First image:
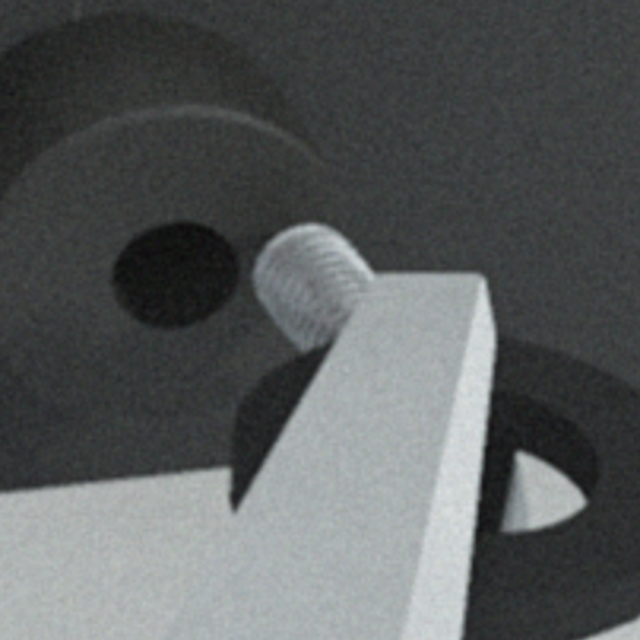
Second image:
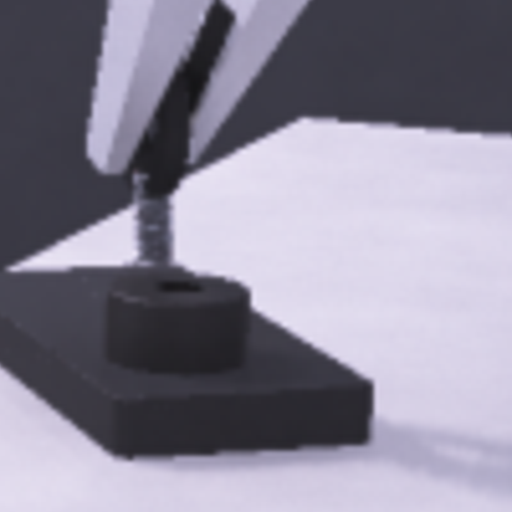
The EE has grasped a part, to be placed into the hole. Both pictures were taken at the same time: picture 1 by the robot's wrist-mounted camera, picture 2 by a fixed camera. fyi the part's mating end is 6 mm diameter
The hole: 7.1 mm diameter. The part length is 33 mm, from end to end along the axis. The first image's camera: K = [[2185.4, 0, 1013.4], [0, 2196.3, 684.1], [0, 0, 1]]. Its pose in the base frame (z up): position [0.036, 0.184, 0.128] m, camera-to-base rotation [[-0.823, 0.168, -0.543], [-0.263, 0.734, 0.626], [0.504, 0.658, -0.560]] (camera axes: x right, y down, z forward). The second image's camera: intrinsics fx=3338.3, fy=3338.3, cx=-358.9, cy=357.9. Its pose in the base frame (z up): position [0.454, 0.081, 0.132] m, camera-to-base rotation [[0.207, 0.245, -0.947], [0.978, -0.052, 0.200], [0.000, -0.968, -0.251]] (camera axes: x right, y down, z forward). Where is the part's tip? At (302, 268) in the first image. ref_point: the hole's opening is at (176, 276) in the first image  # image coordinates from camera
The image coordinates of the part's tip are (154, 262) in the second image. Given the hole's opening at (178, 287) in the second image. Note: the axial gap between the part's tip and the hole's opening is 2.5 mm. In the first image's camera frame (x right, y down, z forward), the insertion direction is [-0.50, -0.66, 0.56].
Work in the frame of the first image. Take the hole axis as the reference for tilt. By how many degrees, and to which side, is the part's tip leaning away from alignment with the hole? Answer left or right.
5 degrees, left
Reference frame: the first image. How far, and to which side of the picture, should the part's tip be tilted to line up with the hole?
5° to the right
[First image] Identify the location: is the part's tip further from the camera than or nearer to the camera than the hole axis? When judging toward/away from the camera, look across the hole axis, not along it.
further
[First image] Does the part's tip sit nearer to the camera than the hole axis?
no
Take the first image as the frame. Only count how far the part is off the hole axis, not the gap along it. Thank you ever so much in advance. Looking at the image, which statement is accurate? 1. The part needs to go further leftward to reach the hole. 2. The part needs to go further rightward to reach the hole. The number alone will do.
1
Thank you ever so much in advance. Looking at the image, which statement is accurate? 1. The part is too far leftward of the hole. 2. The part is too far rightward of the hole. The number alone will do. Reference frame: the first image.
2
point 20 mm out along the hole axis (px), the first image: (289, 492)
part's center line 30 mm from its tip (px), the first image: (548, 583)
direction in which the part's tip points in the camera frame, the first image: [-0.58, -0.62, 0.53]
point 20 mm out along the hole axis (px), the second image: (184, 153)
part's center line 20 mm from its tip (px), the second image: (151, 127)
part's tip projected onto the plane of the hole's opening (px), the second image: (153, 278)
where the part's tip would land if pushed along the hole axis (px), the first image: (288, 244)
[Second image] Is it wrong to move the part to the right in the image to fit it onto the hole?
No
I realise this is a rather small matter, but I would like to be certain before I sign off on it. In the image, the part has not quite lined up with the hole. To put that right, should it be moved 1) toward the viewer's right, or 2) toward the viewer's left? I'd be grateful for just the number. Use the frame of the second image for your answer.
1
